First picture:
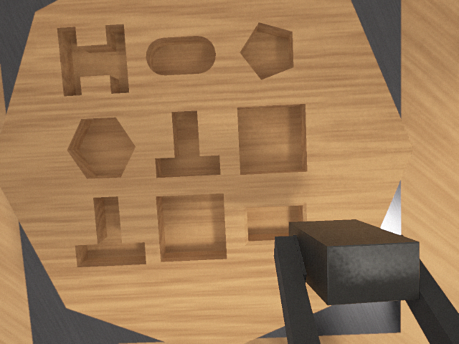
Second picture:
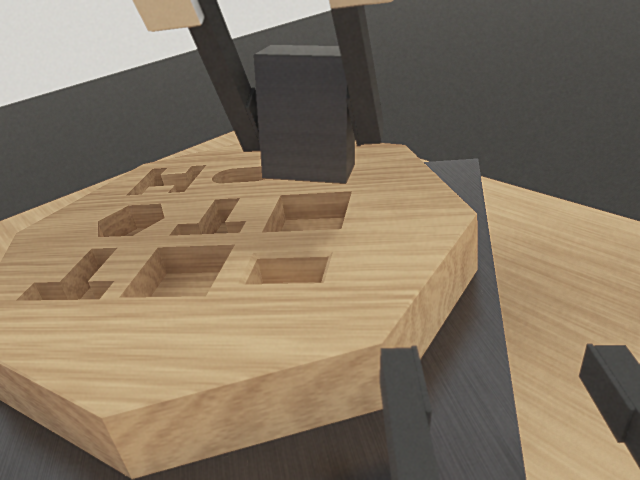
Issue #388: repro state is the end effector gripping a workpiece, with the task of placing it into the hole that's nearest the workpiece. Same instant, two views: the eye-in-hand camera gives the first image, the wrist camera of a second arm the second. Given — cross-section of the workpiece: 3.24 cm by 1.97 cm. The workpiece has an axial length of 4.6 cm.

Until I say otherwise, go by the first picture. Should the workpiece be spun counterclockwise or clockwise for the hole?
Counterclockwise
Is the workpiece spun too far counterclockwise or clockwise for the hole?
Clockwise
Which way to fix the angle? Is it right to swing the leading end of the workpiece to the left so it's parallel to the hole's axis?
no
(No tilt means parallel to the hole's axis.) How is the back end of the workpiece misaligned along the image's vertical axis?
Tilted up
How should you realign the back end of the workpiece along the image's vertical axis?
Tilt it down
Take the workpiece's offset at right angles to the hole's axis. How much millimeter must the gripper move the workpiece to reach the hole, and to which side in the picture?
16.6 mm to the left
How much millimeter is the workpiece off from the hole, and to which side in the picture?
16.6 mm to the right
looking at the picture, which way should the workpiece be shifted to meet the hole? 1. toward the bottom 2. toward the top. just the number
1
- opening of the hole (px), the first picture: (275, 224)
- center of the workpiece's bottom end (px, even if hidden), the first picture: (322, 241)
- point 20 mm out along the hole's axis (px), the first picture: (280, 233)
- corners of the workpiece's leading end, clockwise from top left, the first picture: (289, 222), (354, 220), (355, 259), (289, 263)
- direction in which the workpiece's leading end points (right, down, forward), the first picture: [-0.10, -0.03, 0.99]
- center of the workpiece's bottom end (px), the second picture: (309, 172)
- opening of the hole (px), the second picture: (286, 267)
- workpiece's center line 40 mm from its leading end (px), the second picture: (306, 66)
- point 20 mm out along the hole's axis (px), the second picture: (277, 226)
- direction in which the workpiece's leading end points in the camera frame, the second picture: [0.02, 0.88, 0.47]
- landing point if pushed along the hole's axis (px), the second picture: (325, 263)
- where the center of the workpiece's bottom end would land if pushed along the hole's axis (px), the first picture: (303, 219)
